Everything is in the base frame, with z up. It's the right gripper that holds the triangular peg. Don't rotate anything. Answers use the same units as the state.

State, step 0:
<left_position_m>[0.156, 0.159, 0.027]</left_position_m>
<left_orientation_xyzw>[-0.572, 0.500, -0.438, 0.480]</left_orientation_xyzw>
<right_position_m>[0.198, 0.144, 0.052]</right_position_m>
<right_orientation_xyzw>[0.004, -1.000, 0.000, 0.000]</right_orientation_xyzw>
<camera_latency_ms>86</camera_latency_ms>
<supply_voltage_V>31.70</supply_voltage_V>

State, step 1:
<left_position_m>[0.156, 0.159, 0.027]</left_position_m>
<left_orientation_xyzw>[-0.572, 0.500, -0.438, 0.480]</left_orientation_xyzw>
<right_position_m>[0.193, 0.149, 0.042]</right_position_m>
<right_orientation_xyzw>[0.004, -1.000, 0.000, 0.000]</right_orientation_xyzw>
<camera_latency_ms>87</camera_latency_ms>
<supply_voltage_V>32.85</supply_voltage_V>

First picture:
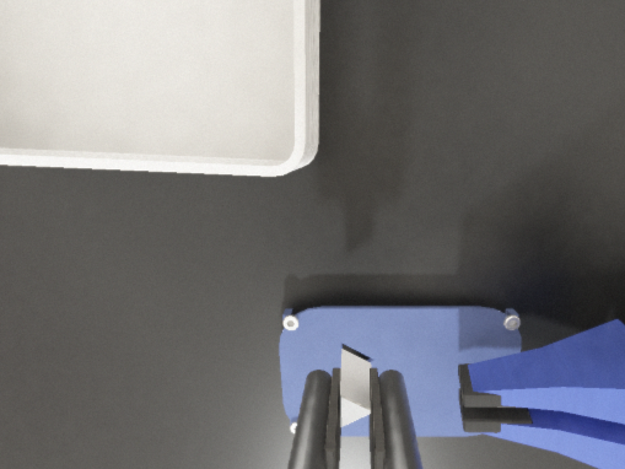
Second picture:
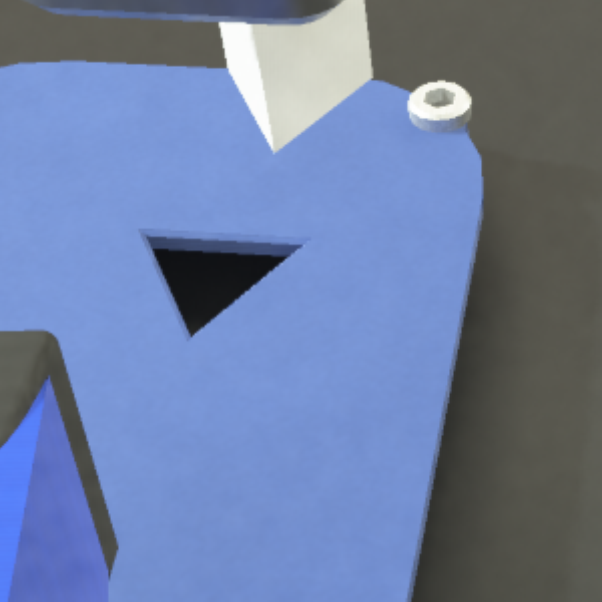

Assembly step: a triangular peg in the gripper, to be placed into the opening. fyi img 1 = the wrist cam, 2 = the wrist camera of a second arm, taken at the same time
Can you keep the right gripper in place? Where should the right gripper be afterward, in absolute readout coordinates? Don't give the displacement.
[0.193, 0.149, 0.042]

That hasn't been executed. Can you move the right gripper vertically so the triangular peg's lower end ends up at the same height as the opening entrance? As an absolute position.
[0.193, 0.149, 0.025]

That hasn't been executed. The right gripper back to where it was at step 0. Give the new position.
[0.198, 0.144, 0.052]
